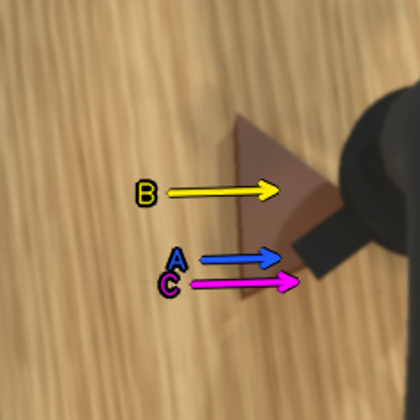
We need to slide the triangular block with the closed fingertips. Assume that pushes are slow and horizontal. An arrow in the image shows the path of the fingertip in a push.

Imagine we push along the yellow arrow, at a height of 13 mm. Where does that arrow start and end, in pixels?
From [170, 193] to [275, 190]

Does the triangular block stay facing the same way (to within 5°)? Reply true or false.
false
